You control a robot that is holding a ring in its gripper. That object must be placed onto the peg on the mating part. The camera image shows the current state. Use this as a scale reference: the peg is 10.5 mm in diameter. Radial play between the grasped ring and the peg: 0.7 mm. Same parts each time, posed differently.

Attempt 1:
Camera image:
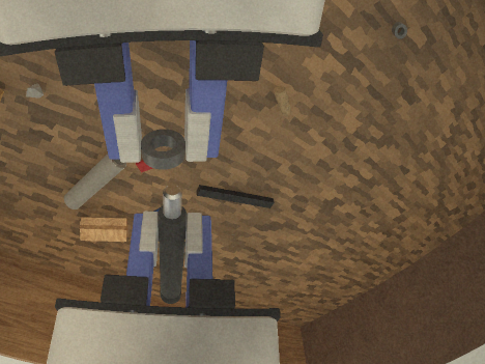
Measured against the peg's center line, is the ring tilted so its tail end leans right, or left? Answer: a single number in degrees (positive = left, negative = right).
1

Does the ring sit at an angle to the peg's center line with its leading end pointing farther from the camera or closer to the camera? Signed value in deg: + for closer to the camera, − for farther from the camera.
-2

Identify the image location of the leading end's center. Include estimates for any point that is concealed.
[163, 154]

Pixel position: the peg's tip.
[172, 190]

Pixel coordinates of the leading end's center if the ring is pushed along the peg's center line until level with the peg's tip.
[164, 190]

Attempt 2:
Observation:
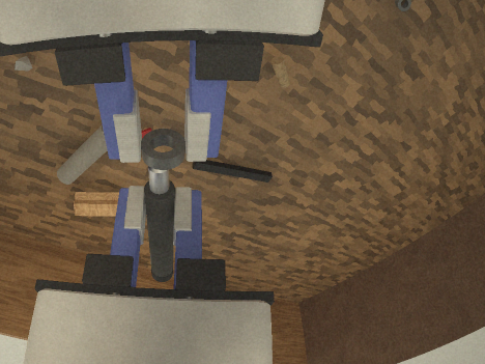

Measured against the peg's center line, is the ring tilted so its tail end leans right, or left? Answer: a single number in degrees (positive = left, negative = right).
0

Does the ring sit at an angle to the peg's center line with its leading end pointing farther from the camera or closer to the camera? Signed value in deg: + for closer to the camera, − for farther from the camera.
0

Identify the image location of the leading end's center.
[163, 154]

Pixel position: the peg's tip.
[158, 163]

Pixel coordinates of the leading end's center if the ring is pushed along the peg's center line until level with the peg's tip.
[163, 163]

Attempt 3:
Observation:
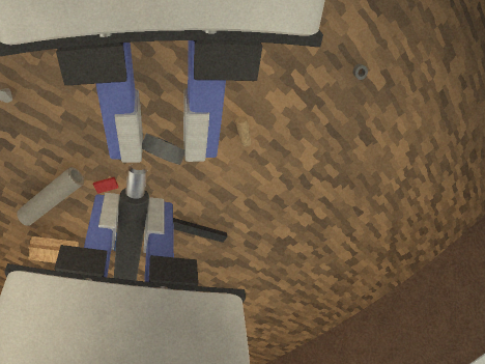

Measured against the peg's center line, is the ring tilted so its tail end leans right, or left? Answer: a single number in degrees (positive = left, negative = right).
-15

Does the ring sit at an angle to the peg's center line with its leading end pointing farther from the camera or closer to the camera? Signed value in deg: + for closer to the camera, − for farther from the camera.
27

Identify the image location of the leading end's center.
[160, 155]

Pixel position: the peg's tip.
[138, 166]

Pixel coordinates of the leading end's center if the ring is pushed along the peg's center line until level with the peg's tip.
[156, 183]

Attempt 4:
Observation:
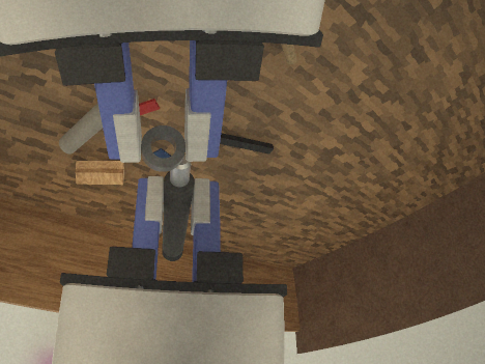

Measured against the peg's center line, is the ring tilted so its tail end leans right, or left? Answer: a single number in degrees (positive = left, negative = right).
-5

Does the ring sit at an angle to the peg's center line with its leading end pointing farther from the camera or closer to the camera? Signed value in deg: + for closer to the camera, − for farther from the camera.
-19

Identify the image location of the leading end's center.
[162, 151]

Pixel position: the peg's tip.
[181, 158]

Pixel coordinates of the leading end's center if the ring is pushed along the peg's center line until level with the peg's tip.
[162, 159]
